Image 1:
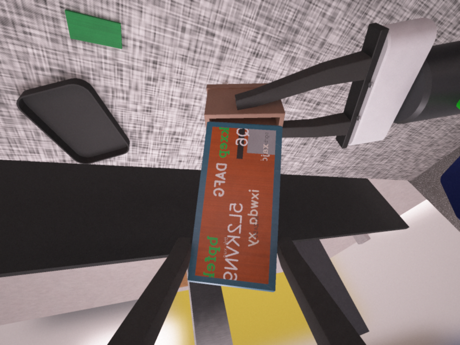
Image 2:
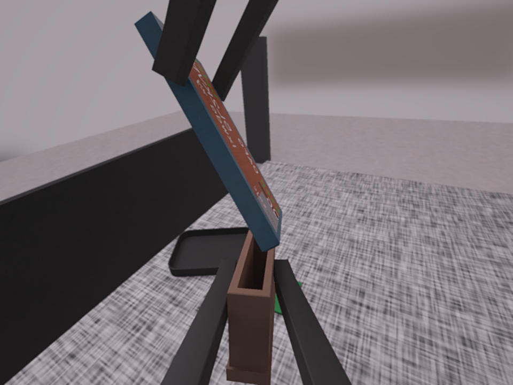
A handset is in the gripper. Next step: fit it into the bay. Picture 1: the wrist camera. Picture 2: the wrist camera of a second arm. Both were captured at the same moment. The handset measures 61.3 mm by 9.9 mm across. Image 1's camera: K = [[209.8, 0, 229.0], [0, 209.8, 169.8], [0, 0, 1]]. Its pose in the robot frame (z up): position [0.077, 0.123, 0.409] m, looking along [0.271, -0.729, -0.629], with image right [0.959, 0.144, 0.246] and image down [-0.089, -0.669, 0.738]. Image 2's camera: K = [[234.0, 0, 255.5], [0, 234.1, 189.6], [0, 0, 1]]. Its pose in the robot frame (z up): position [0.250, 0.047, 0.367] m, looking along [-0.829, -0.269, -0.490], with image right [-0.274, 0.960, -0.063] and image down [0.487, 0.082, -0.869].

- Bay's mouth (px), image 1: [244, 123]
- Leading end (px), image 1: [244, 125]
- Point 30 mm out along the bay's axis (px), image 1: [245, 145]
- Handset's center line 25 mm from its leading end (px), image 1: [241, 154]
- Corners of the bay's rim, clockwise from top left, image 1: [209, 118], [280, 117], [277, 129], [210, 130]
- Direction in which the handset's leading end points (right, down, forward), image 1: [0.09, -0.97, 0.21]
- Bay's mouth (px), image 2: [257, 255]
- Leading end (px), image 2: [275, 229]
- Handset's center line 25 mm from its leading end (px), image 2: [255, 194]
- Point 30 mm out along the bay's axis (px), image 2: [257, 210]
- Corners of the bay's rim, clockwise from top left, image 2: [253, 232], [270, 233], [262, 290], [237, 287]
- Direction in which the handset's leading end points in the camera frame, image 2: [0.48, 0.87, 0.07]
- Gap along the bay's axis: 17.8 mm
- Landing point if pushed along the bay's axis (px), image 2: [274, 255]
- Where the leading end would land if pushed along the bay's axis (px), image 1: [243, 113]
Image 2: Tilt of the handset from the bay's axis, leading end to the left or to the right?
Right
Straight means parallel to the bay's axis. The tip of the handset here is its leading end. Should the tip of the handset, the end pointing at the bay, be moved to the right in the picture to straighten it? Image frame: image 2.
No
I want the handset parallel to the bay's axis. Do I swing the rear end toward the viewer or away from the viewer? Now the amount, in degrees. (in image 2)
9.0° toward
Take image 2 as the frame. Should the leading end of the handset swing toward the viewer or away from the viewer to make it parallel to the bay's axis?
Away
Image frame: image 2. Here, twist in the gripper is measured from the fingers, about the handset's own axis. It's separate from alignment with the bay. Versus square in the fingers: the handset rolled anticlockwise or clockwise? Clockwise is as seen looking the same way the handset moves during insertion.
Anticlockwise
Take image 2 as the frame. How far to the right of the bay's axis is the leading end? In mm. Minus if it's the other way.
11.1
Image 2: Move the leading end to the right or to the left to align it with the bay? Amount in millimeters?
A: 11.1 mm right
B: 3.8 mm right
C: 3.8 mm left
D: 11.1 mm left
D
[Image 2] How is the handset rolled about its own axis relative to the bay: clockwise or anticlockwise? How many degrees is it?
0.9° anticlockwise
